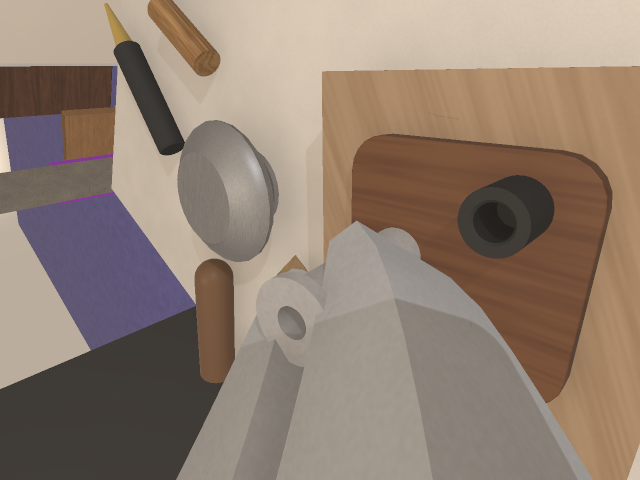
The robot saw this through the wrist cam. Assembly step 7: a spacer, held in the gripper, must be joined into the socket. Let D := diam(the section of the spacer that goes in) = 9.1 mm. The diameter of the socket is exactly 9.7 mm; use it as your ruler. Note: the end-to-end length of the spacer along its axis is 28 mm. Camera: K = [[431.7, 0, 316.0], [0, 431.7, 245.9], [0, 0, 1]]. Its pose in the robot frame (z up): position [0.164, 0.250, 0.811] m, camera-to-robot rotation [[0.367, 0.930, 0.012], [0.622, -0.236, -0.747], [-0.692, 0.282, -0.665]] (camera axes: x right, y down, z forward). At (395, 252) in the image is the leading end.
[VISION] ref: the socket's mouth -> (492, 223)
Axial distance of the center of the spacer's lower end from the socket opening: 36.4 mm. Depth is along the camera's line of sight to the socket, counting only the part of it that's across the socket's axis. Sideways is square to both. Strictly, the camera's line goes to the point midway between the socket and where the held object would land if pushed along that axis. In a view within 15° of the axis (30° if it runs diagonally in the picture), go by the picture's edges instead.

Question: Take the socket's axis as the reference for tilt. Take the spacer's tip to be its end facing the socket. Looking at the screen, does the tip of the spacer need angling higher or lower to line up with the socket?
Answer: Lower
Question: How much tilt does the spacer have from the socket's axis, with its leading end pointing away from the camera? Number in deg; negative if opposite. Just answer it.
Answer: 5
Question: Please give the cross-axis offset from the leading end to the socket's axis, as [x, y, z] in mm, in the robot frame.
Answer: [4.1, -0.1, 0.0]
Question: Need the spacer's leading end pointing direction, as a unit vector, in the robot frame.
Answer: [-0.05, -0.10, -0.99]
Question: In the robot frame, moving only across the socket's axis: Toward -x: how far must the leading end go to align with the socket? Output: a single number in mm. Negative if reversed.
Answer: -4.1
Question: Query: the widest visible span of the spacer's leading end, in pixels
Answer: 53 px
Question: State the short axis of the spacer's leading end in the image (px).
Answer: 44 px
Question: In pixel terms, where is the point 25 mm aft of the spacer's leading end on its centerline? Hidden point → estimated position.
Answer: (306, 313)
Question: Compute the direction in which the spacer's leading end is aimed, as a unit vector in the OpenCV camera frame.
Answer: [0.60, -0.30, 0.74]
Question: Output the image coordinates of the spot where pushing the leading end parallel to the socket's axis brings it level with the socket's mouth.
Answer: (486, 206)
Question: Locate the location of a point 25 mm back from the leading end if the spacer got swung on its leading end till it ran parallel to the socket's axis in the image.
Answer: (290, 307)
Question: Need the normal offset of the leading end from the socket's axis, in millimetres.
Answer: 4.1 mm
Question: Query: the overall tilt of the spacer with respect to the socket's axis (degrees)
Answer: 7°
